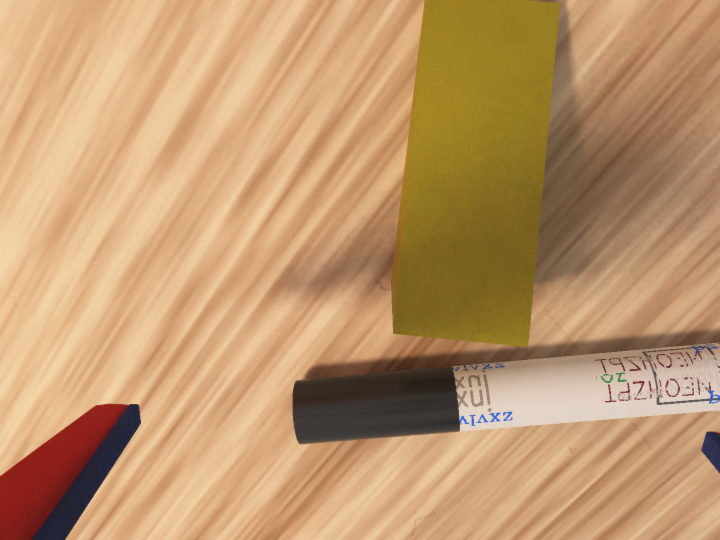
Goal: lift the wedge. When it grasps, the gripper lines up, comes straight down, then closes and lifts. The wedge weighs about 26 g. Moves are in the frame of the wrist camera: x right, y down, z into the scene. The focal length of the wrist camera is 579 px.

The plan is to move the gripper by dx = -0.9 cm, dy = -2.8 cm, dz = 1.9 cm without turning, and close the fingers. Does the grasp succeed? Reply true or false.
true

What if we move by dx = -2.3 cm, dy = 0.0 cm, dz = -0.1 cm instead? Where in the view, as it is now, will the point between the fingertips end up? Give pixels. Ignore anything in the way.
(297, 427)

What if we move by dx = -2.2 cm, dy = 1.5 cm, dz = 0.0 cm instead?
(302, 504)

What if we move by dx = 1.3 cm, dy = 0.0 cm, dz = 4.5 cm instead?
(450, 380)

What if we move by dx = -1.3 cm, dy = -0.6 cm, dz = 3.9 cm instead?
(353, 361)

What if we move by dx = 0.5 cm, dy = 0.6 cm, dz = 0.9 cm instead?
(438, 443)
